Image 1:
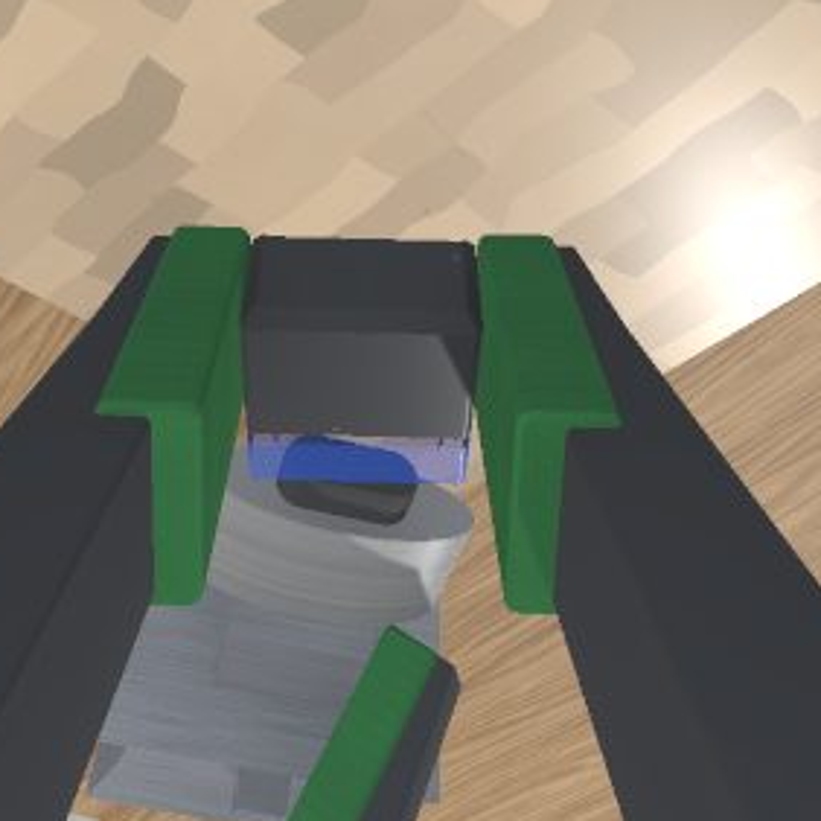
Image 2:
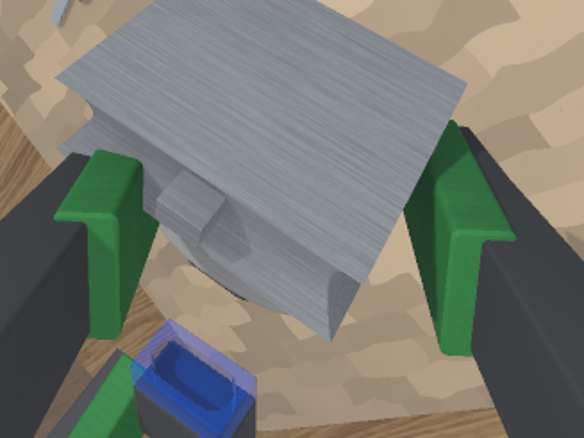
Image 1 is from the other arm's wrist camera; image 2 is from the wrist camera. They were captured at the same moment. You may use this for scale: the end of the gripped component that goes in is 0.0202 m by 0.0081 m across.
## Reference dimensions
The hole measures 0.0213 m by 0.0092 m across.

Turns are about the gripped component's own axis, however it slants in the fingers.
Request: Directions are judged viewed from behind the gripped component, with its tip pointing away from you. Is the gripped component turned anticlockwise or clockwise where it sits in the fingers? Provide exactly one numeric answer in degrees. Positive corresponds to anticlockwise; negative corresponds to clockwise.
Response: -28.7
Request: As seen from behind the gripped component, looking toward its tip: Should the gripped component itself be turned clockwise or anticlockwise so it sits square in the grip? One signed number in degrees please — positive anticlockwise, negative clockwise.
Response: +28.7
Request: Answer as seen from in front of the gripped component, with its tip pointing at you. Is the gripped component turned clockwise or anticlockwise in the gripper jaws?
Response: Anticlockwise
